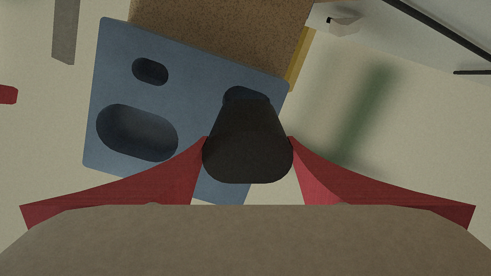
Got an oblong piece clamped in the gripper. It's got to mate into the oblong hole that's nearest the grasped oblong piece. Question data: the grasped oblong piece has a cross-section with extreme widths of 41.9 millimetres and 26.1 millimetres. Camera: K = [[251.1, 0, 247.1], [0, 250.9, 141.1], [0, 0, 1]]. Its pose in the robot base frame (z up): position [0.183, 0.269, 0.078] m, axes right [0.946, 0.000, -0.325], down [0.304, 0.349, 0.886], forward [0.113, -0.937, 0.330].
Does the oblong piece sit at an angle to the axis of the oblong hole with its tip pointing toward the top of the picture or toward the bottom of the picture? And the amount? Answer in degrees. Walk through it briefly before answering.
Tip at (247, 116)
50 mm back along its center line: (247, 139)
If it were straight, that would be at (247, 139)
The difference has a component of 0.0 px toward the bottom of the picture
At about 1.7 px/mm, that's 0.0 / 1.7 = 0.0 mm
Its tail end leans asin(0.0 / 50) = 0° that way
So: 0 deg
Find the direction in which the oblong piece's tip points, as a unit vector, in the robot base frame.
[0.00, -1.00, 0.00]
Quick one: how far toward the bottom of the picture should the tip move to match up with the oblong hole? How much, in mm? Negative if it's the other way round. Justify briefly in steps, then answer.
Tip at (247, 116), oblong hole at (247, 104)
Gap along the axis ≈ 30.7 mm
Pushed straight in, it lands at (247, 107)
Its miss has a component of 2.4 px toward the bottom of the picture
Scale that way ≈ 1.16 px/mm
Offset = 2.4 / 1.16 = 2.1 mm
So: -2.1
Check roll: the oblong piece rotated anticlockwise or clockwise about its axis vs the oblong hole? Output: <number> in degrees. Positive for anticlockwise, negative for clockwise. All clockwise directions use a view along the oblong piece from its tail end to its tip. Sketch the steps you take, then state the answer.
Across its tip, its midline runs from (219, 116) to (275, 116)
Matched to the oblong hole, that would run from (220, 107) to (273, 125)
So it's rolled about 19° anticlockwise
So: +19
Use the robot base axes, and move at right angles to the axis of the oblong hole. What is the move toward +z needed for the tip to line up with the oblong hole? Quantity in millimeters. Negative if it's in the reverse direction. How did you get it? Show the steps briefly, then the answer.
Move to the right ≈ -0.4 mm, along [0.95, 0.00, -0.32]
Move toward the bottom of the picture ≈ -2.0 mm, along [0.32, 0.00, 0.95]
z: -0.4 × -0.32 + -2.0 × 0.95 = -1.8 mm
So: -1.8
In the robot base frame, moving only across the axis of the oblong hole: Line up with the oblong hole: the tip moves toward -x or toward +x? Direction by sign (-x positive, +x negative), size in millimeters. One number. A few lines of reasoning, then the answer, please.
Move to the right ≈ -0.4 mm, along [0.95, 0.00, -0.32]
Move toward the bottom of the picture ≈ -2.0 mm, along [0.32, 0.00, 0.95]
x: -0.4 × 0.95 + -2.0 × 0.32 = -1.0 mm
So: +1.0
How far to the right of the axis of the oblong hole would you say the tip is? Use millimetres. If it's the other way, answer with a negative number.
+0.4
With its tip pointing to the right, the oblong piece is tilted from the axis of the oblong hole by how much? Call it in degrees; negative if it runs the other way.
0
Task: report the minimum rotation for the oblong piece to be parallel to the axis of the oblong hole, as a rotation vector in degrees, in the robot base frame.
[0, 0, 0]
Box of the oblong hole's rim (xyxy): [222, 85, 271, 123]
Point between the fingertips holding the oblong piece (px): (247, 140)
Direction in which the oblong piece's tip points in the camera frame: [0.00, -0.35, 0.94]
